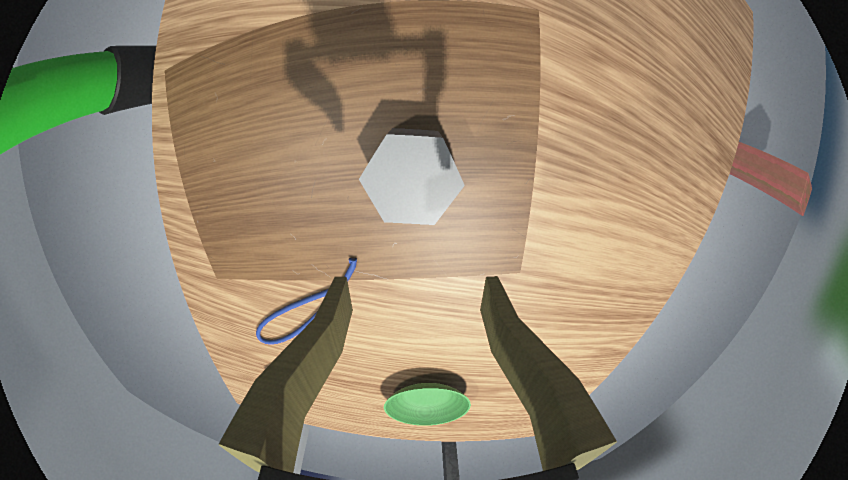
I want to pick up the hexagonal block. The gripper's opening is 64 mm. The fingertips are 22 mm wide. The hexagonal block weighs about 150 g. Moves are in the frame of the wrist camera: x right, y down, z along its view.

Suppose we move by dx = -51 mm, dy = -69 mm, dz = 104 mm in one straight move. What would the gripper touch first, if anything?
The hexagonal block

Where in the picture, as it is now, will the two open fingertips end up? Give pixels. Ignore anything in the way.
[325, 191] and [397, 189]
